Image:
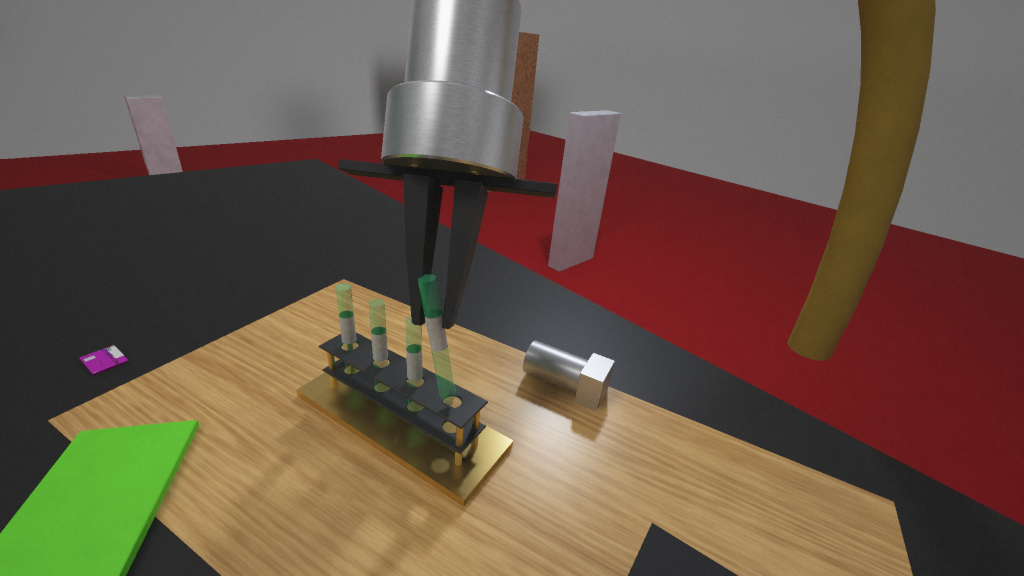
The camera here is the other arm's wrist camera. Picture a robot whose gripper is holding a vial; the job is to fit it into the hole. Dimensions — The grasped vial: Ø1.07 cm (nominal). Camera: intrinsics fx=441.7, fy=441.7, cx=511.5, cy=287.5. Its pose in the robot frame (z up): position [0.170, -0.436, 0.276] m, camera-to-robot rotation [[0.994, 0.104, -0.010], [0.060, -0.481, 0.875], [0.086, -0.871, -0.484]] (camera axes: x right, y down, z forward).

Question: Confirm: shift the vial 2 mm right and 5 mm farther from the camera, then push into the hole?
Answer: Not yet. Tilt the vial's top 9° right and 3° closer to the camera, pivoting on its bottom. Then make that move, and push it straight in.
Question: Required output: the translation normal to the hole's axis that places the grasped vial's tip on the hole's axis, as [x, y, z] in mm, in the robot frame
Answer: [0.8, 5.2, 0.0]
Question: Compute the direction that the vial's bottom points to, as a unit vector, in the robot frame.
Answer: [0.16, -0.02, -0.99]
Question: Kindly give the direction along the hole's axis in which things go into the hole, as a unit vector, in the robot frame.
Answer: [0.00, 0.00, -1.00]
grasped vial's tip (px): (449, 404)
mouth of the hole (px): (452, 401)
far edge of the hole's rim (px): (452, 394)
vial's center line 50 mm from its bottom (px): (438, 343)
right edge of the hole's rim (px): (461, 400)
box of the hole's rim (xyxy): [442, 394, 461, 407]
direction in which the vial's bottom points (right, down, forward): [0.07, 0.89, 0.46]
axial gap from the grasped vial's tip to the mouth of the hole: 2 mm
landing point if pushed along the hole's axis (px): (449, 406)
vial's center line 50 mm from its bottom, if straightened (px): (451, 344)
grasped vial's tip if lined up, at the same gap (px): (452, 399)
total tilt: 9°
